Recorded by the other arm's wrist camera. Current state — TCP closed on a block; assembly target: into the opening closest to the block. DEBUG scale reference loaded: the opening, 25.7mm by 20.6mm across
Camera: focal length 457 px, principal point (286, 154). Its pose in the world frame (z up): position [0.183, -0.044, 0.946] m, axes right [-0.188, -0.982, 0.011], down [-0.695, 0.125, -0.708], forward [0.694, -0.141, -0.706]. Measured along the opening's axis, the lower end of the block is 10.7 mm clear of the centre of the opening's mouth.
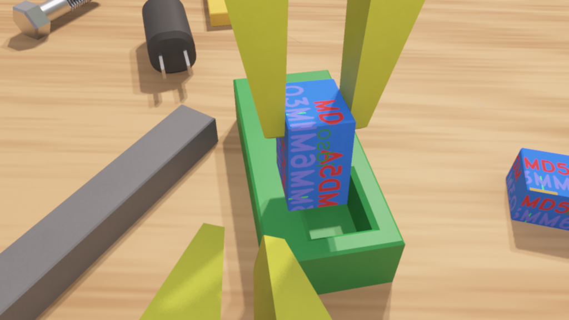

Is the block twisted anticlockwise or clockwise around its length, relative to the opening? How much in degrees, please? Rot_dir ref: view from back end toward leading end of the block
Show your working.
Across its leading end, its midline runs from (283, 186) to (335, 180)
Matched to the opening, that would run from (283, 186) to (335, 179)
So it's rolled about 1° clockwise
=> Clockwise, 1°
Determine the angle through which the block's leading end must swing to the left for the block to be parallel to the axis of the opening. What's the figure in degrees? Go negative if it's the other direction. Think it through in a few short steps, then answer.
Leading end at (309, 183)
30 mm back along its center line: (312, 104)
If it were straight, that would be at (315, 111)
The difference has a component of 3.1 px to the left
At about 3.57 px/mm, that's 3.1 / 3.57 = 0.9 mm
Its back end leans asin(0.9 / 30) = 2° that way, so its leading end points to the right
=> 2
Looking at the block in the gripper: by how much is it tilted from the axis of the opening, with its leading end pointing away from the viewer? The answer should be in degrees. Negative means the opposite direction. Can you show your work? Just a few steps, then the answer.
If it were straight, the block would be seen about 42° from end-on
It's seen about 48° from end-on
Its back end leans 48 - 42 = 6° away from the viewer, so its leading end points toward the viewer
=> -6
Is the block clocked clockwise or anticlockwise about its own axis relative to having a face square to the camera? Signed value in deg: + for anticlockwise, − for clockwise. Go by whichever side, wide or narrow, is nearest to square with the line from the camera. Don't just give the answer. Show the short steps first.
Across its leading end, its midline runs from (283, 186) to (335, 180)
Square to the camera, that would run from (283, 182) to (336, 184)
So it's rolled about 14° anticlockwise
=> 14
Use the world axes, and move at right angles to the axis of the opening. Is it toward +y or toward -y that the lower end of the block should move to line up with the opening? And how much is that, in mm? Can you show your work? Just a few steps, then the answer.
Move to the right ≈ 8.1 mm, along [-0.31, -0.95, 0.00]
Move away from the viewer ≈ 2.6 mm, along [0.95, -0.31, 0.00]
y: 8.1 × -0.95 + 2.6 × -0.31 = -8.5 mm
=> -y, 8.5 mm
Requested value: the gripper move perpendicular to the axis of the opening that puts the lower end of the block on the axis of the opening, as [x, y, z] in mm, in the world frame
[-0.1, -8.5, 0.0]
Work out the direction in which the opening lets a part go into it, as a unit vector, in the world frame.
[0.00, 0.00, -1.00]
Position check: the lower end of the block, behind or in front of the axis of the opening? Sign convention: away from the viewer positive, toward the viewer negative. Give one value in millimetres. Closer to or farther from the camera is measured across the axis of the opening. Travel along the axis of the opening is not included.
-2.6
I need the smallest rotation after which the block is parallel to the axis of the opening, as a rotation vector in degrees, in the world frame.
[0, -6, 0]
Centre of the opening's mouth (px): (332, 200)
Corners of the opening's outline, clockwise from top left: (295, 177), (350, 169), (373, 226), (311, 235)
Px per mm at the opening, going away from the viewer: 2.3
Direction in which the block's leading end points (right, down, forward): [0.00, 0.78, 0.62]
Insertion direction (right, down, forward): [-0.01, 0.71, 0.71]
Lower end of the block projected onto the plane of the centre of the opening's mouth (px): (308, 204)
